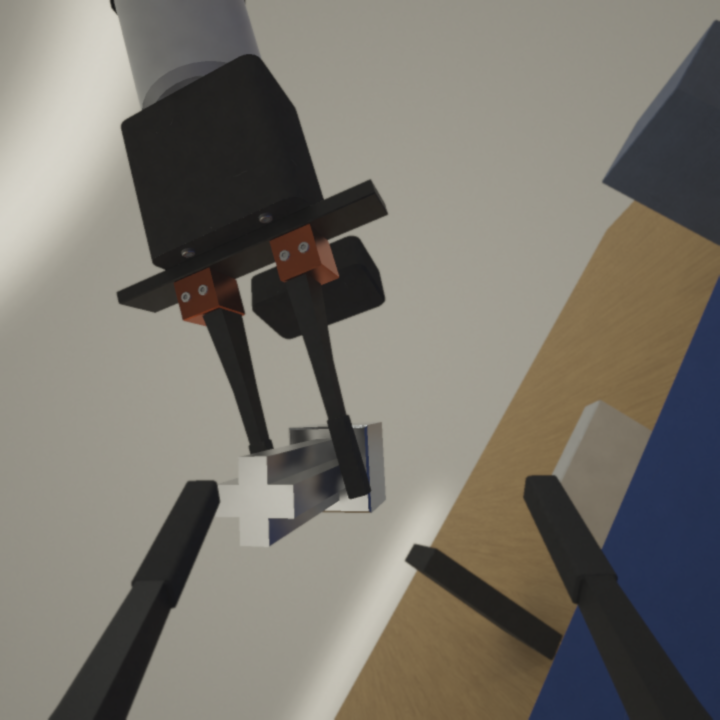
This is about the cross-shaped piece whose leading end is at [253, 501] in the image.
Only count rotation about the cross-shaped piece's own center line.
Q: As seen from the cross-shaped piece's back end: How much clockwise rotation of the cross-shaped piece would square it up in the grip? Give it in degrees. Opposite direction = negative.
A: 15
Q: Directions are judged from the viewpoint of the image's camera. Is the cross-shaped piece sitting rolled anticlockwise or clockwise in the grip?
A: clockwise
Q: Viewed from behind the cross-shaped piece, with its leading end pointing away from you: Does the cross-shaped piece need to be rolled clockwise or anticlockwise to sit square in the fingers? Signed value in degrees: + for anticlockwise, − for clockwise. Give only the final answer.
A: -15
